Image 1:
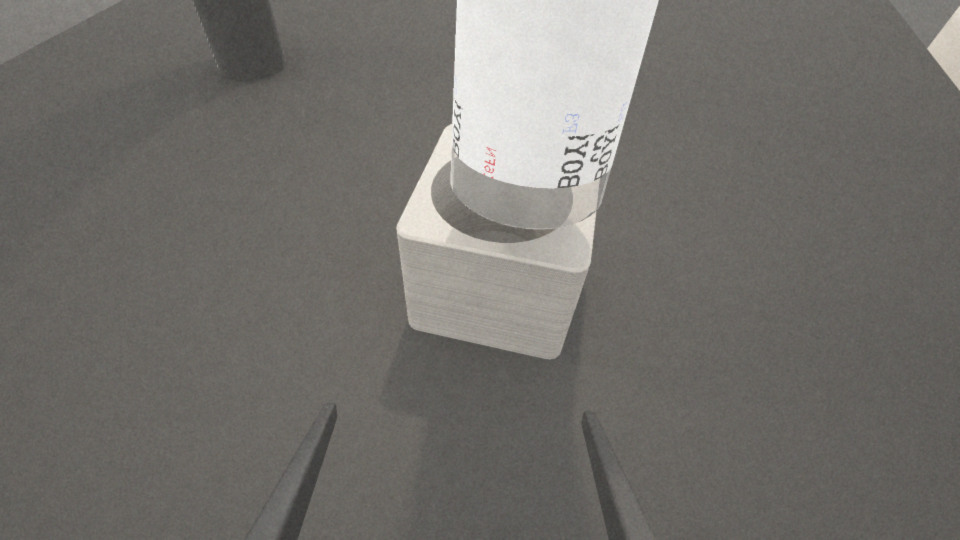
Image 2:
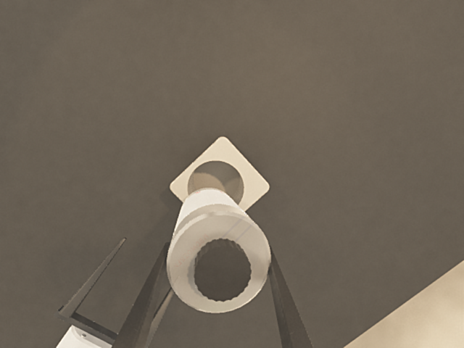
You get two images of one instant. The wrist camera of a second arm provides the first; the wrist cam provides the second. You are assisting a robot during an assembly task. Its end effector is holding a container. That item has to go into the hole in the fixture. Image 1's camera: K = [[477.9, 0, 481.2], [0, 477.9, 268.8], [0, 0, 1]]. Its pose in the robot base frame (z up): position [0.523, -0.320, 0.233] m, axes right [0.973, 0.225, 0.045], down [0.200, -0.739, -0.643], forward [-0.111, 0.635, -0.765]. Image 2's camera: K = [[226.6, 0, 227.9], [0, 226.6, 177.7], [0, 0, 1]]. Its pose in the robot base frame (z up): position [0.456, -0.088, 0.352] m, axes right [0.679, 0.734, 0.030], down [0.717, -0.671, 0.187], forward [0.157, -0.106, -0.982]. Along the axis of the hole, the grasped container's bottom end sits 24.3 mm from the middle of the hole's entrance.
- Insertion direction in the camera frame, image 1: [-0.04, 0.64, 0.76]
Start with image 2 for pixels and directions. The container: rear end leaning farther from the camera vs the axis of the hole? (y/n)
No
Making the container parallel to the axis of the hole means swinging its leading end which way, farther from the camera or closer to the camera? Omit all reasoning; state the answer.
Closer
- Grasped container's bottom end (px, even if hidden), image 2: [208, 214]
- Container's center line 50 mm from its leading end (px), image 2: [211, 227]
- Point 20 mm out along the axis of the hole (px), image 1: [505, 158]
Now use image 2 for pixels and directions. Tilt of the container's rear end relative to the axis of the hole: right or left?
Right
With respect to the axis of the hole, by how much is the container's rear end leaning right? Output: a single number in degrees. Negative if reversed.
6
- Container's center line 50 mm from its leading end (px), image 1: [544, 65]
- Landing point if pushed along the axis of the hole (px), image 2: [209, 208]
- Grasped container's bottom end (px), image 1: [525, 187]
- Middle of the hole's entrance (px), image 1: [502, 191]
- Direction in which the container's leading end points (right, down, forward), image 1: [-0.08, 0.76, 0.65]
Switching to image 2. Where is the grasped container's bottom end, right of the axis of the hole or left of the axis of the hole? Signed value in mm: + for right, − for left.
-4.4
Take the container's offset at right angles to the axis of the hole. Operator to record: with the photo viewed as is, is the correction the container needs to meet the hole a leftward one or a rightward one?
Rightward
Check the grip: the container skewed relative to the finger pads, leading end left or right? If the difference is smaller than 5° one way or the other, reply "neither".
Left
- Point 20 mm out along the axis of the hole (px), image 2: [215, 192]
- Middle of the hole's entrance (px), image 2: [215, 188]
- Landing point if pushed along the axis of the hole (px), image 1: [519, 228]
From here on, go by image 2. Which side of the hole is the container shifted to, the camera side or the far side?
The far side, 26.3 mm.
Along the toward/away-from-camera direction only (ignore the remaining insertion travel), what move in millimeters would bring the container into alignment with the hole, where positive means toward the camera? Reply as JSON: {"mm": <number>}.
{"mm": 26.3}
